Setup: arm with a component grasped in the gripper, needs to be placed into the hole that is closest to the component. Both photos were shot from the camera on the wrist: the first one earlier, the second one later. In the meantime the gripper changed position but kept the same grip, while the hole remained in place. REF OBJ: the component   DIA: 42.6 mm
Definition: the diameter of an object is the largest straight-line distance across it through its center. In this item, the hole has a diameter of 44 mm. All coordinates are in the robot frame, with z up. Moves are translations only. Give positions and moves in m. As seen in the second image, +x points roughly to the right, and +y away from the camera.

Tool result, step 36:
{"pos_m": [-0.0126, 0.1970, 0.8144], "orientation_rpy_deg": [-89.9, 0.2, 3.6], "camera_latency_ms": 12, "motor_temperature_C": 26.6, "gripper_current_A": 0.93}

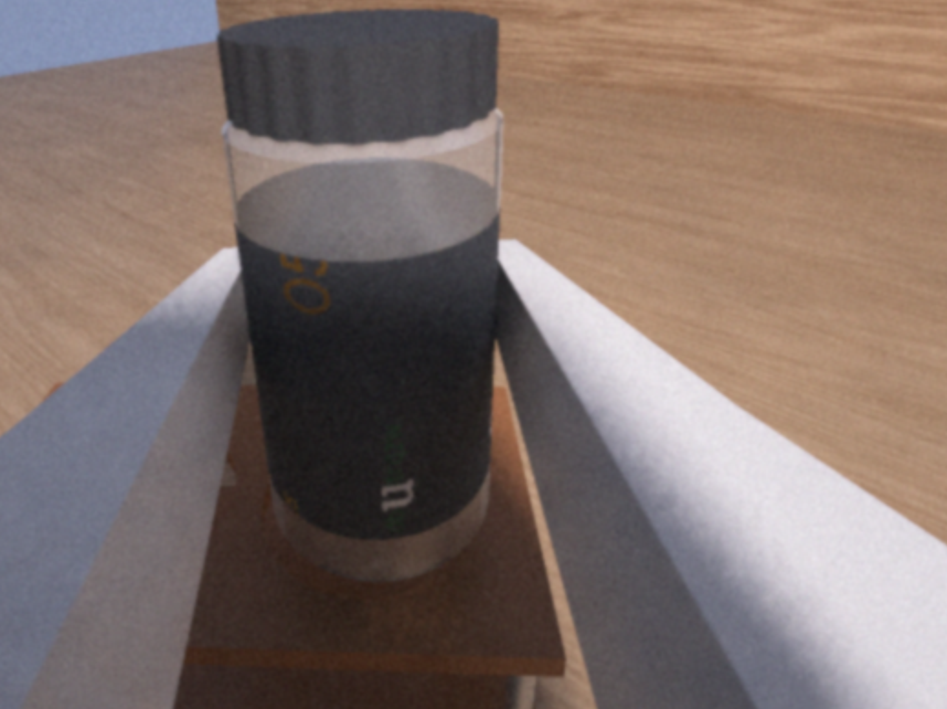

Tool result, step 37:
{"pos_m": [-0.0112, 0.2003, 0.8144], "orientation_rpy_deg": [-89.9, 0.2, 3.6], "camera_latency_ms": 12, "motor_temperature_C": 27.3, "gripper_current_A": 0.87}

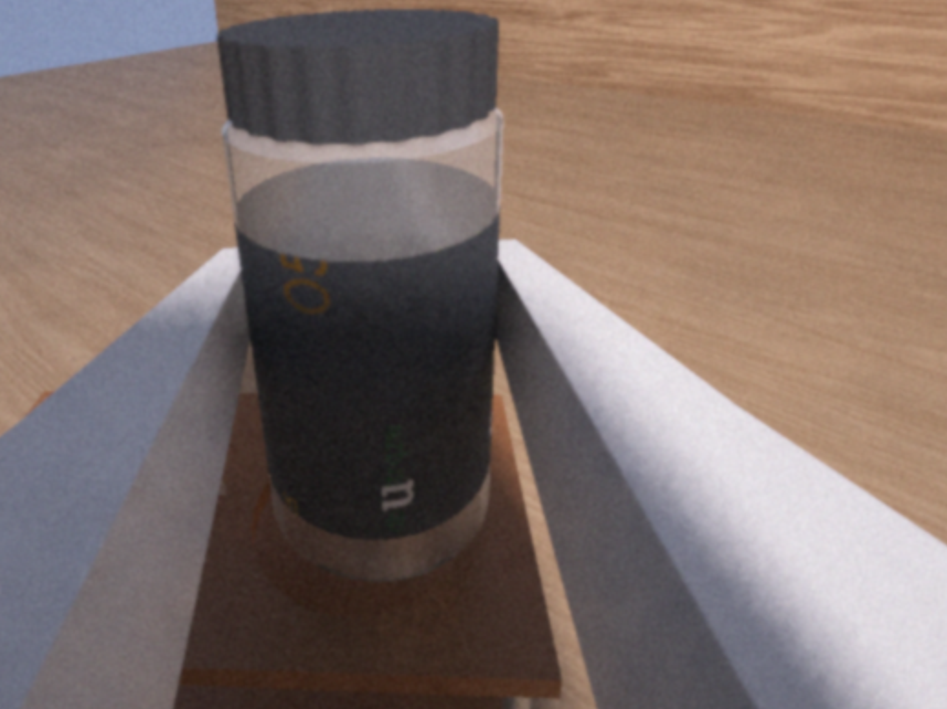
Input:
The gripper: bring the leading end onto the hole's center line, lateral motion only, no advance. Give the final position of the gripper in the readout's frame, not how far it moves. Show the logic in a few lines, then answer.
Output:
Now at [-0.0112, 0.2003, 0.8144]
Move by [-0.0050, 0.0018, 0.0000]
x: -0.0112 - 0.0050 = -0.0162
y: 0.2003 + 0.0018 = 0.2021
z: 0.8144 + 0.0000 = 0.8144
So: [-0.0162, 0.2021, 0.8144]
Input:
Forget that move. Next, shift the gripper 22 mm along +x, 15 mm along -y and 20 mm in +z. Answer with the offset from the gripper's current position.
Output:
[0.0220, -0.0150, 0.0200]
